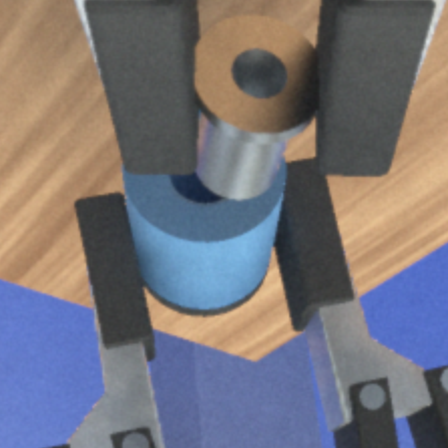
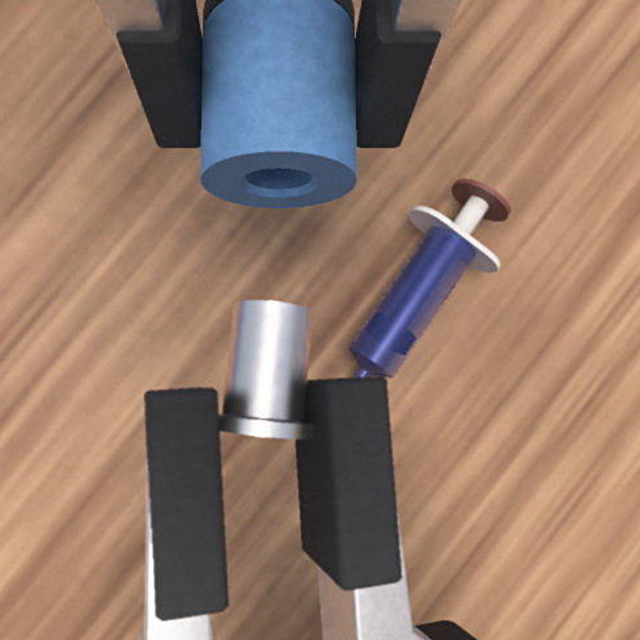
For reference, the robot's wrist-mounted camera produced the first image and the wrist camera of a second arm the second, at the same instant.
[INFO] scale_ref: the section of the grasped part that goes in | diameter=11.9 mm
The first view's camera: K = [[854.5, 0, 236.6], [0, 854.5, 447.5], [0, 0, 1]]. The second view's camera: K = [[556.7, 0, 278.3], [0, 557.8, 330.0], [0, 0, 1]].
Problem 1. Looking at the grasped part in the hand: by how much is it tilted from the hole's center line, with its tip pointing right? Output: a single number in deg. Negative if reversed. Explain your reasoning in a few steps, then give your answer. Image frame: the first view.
Tip at [235, 160]
10 mm back along its center line: [247, 116]
If it were straight, that would be at [239, 115]
The difference has a component of 8.1 px right
At about 7.89 px/mm, that's 8.1 / 7.89 = 1.0 mm
Its tail end leans asin(1.0 / 10) = 6° that way, so its tip points left
So: -6

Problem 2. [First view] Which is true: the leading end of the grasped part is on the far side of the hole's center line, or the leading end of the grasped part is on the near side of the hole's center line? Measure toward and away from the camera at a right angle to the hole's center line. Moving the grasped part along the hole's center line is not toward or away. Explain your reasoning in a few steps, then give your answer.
The first view: tip at [235, 160], hole at [204, 167]
The second view: tip at [273, 308], hole at [278, 183]
Let g be the gap along the axis, d the offset away from the first view's camera, and s the offset to the right in the first view
s ≈ 4.7 mm
In the first view it looks 1.1 mm out along the axis: 0.54 g + 0.84 d - 0.02 s = 1.1
In the second view it looks 18.0 mm out along the axis: 0.94 g + 0.34 d - 0.09 s = 18.0
Solving: g = 24.9 mm, d = -14.6 mm
So: Near side
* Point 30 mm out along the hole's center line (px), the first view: [207, 43]
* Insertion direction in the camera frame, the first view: [-0.05, 0.25, 0.97]
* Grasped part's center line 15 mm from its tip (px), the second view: [263, 409]
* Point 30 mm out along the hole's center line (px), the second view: [278, 350]
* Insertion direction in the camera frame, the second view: [0.00, -1.00, 0.10]
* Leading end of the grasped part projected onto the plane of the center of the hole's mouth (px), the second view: [273, 148]
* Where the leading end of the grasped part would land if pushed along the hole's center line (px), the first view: [228, 245]
